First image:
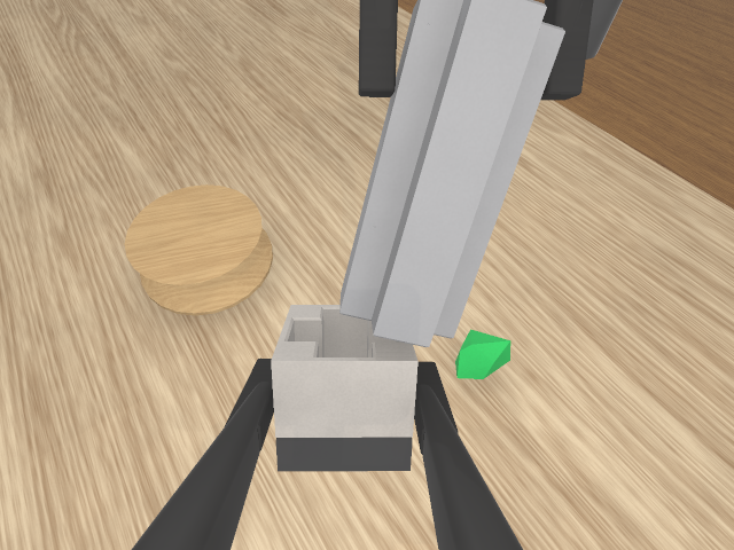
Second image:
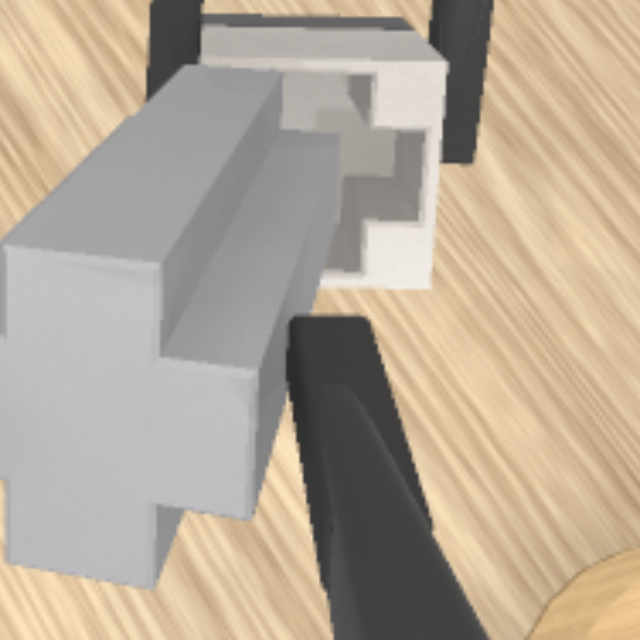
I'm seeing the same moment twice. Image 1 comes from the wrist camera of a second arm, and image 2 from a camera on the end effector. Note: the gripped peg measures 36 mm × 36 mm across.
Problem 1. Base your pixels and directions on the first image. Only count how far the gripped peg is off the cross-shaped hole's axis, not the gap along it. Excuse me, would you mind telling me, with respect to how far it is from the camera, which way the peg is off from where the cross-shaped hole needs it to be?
Too near the camera

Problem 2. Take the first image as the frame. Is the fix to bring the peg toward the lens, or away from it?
Away from the lens, 2 mm.

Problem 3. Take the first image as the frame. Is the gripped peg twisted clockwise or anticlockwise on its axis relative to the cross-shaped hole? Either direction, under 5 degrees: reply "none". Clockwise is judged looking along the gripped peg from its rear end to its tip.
none

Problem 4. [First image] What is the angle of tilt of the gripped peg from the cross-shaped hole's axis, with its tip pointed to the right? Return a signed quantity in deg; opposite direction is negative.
-13

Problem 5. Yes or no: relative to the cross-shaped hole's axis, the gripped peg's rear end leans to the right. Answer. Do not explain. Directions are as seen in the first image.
Yes
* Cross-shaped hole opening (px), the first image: [345, 328]
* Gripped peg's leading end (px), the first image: [393, 316]
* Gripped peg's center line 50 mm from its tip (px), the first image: [441, 160]
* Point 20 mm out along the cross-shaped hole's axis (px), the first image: [345, 271]
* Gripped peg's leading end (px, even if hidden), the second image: [231, 169]
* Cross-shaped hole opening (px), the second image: [318, 175]
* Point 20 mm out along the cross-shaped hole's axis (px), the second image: [334, 216]
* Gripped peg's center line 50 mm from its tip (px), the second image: [162, 283]
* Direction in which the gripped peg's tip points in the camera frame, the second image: [0.25, -0.21, 0.95]
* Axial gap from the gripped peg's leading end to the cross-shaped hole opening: 6 mm
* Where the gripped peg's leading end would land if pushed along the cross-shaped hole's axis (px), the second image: [229, 159]
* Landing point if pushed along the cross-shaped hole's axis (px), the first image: [393, 332]

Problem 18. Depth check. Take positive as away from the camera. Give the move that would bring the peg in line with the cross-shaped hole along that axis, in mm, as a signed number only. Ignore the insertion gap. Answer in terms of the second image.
+7
